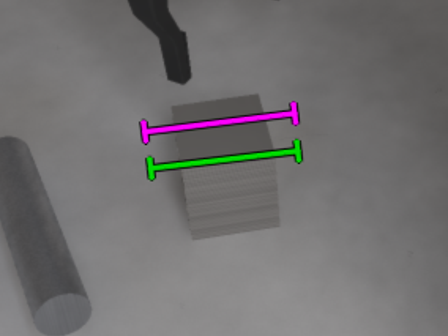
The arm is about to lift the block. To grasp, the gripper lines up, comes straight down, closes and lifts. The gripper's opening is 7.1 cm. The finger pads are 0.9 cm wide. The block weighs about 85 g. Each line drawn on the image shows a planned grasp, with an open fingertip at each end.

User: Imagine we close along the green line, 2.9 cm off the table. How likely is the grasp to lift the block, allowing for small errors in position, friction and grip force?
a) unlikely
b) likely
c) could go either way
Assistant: b
